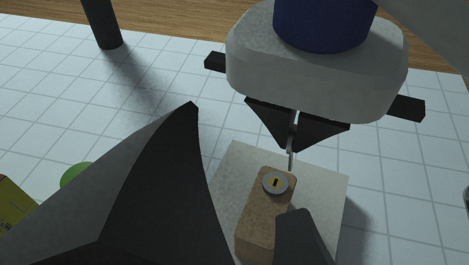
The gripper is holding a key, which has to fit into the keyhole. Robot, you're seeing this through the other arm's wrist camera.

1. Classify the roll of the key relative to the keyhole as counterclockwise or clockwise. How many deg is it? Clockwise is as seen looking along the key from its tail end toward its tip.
Can't tell exactly from this view: somewhere between 9° clockwise and 25° counterclockwise. A closer look or another angle would help.

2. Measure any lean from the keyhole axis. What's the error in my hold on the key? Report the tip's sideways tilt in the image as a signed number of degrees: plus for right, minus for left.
6°

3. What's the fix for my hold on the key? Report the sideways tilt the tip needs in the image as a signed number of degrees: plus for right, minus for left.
-6°

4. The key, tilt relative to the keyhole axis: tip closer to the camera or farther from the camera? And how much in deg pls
0°
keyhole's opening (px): (275,182)
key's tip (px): (290,170)
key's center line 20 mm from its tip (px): (291,153)
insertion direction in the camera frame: [0.00, 0.65, 0.76]
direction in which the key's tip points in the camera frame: [0.10, 0.67, 0.73]
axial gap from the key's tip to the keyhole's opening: 18.9 mm
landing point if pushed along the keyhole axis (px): (286,183)
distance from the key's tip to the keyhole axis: 8.9 mm
